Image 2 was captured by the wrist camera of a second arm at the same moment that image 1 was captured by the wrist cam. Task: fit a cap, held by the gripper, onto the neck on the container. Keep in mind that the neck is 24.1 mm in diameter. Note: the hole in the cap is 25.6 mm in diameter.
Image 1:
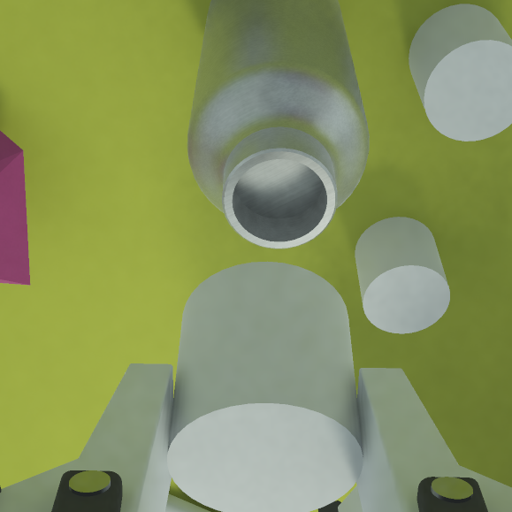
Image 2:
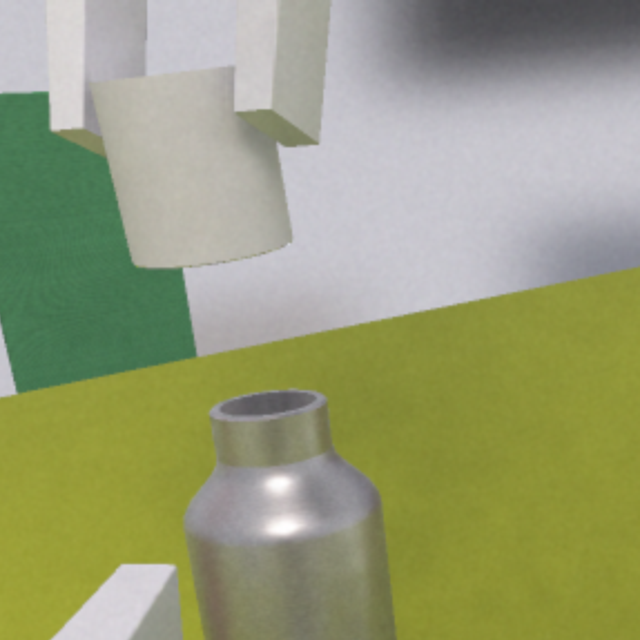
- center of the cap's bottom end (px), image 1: [265, 323]
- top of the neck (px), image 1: [279, 202]
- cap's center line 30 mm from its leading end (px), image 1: [264, 460]
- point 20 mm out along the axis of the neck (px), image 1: [281, 257]
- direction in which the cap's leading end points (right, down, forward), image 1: [0.01, -0.71, 0.71]
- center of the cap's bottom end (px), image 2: [213, 250]
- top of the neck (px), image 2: [268, 403]
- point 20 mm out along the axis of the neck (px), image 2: [253, 304]
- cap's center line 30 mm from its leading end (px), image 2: [178, 78]
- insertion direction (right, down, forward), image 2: [0.08, 0.93, 0.35]
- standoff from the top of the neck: 31 mm
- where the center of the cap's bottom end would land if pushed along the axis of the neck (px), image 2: [239, 412]
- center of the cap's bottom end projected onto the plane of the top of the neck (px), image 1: [264, 229]
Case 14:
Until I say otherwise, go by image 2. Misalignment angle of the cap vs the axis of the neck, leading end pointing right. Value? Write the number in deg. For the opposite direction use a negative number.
+3
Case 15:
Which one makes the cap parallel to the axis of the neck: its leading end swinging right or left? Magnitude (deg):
left, 3 degrees
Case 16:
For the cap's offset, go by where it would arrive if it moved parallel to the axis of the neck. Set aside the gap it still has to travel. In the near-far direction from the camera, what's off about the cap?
It's too near the camera.
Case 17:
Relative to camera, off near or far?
Near
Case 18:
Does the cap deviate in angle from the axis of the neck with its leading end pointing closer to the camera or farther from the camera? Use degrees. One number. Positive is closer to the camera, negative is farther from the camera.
-4
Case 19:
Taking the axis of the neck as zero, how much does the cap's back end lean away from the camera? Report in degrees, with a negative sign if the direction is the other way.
-4
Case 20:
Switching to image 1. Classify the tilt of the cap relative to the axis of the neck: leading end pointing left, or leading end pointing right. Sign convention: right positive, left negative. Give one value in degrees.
0
